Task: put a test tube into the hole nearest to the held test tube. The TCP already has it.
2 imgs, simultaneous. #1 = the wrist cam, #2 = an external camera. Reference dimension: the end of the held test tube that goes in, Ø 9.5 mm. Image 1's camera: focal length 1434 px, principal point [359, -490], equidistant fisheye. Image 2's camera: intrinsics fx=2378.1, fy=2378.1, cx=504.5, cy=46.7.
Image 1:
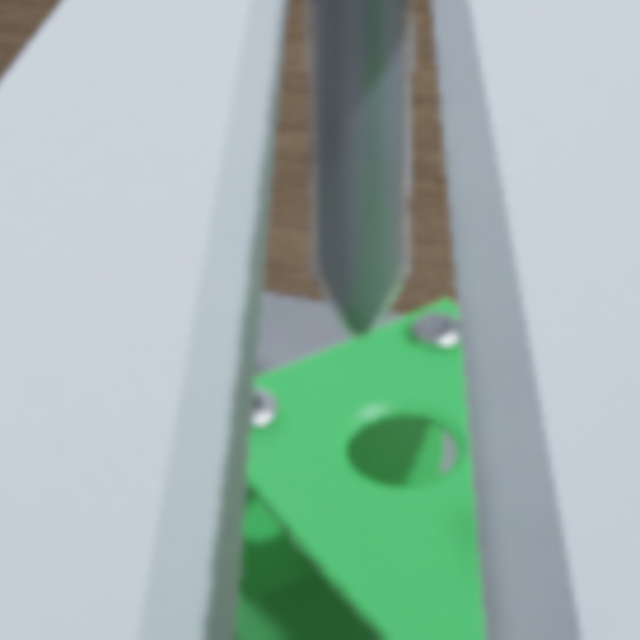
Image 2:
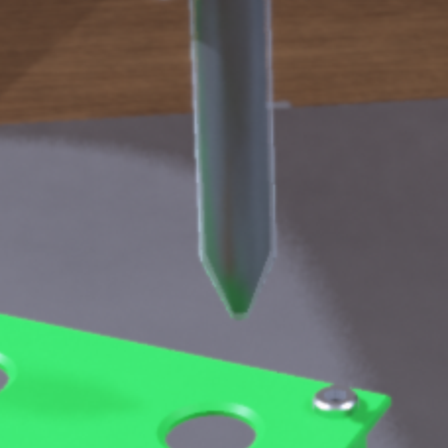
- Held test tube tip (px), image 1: [359, 333]
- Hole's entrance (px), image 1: [401, 444]
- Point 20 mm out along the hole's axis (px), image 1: [404, 309]
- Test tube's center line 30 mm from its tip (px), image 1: [359, 91]
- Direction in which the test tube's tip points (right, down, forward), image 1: [0.00, 0.99, 0.15]
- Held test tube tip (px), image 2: [240, 315]
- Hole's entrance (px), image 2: [210, 430]
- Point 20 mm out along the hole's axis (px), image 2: [205, 293]
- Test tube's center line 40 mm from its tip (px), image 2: [230, 24]
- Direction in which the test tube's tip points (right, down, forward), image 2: [-0.02, 0.92, 0.39]
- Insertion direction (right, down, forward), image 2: [-0.02, 0.92, 0.39]
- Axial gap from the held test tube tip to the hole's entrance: 15.9 mm
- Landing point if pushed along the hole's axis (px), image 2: [243, 422]
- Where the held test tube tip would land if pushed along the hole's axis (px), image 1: [359, 439]
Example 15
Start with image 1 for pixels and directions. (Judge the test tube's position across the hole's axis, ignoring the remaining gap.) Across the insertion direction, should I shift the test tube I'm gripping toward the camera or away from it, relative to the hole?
I should shift it toward the camera.
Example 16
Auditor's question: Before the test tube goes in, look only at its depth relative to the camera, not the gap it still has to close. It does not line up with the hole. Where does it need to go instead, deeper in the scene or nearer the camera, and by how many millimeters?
Nearer the camera, 0.8 mm
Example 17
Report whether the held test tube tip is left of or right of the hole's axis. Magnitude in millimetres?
Left, 4.4 mm
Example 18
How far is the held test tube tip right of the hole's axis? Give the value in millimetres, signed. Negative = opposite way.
-4.4
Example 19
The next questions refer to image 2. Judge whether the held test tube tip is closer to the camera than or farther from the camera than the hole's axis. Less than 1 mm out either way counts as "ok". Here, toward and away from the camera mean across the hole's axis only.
Farther
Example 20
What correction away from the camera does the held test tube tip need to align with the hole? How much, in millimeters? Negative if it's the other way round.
-1.4
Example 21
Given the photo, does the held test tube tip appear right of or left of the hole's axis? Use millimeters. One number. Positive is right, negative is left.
4.2
